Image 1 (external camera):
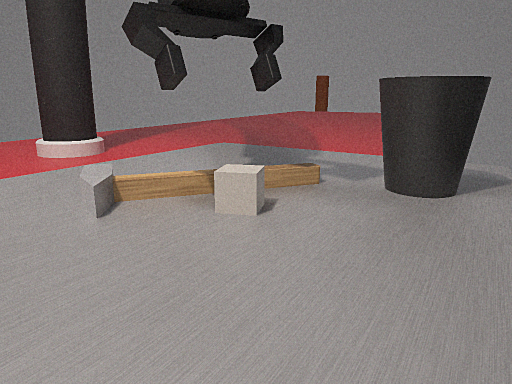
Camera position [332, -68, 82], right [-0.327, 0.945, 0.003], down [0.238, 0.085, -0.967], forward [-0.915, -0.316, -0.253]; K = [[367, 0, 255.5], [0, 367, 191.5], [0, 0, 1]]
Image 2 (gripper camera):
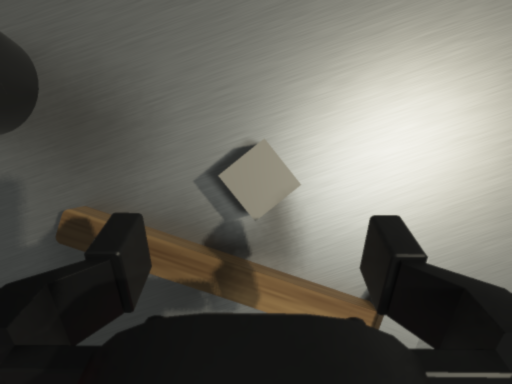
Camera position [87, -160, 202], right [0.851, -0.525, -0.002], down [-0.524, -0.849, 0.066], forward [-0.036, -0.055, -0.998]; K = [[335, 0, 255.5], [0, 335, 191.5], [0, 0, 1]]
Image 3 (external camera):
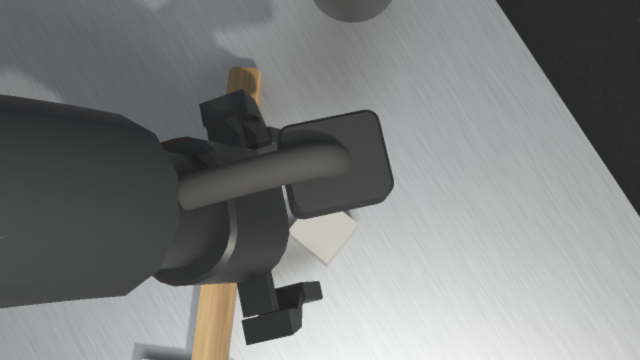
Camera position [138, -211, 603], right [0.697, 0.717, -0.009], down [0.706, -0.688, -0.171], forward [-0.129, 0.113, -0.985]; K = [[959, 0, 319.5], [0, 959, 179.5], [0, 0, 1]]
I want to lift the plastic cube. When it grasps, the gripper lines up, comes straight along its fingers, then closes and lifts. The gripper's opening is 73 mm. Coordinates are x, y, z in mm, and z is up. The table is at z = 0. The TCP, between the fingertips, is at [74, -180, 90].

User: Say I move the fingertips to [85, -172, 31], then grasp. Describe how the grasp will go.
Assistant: It slips out of the fingers as they lift.

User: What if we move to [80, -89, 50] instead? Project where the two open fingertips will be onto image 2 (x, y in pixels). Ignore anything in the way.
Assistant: [77, 41] and [242, 42]

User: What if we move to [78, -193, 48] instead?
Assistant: [199, 241] and [356, 242]

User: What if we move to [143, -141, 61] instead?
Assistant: [259, 59] and [436, 61]

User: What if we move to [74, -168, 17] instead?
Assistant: [178, 194] and [310, 195]

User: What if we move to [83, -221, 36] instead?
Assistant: [241, 277] and [385, 278]

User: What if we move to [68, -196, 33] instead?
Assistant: [191, 248] and [334, 250]

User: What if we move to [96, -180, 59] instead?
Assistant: [214, 199] and [384, 201]
